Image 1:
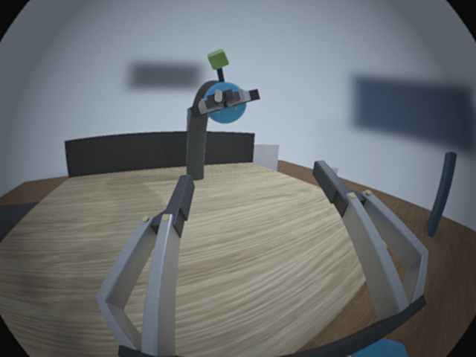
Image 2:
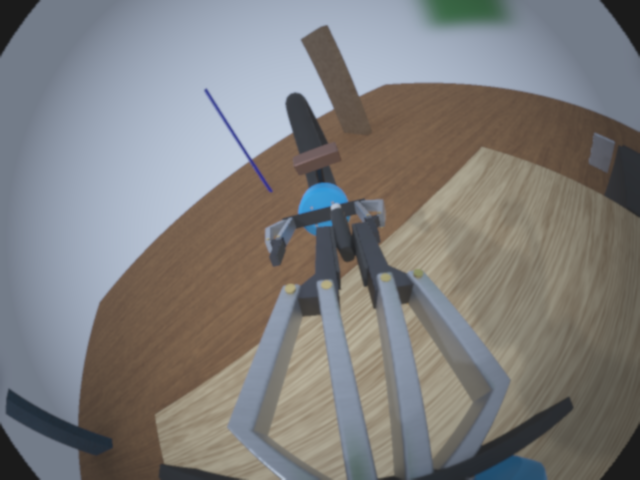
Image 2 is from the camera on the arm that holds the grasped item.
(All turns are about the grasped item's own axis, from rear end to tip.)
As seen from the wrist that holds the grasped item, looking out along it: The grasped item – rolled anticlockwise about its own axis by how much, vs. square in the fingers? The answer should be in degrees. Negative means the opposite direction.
18.4

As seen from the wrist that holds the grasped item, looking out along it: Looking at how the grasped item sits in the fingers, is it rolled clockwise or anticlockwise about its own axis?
anticlockwise

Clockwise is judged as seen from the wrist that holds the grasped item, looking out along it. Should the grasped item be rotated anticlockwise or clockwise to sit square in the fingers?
clockwise

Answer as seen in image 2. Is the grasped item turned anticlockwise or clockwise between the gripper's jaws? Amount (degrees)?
anticlockwise, 18.4 deg
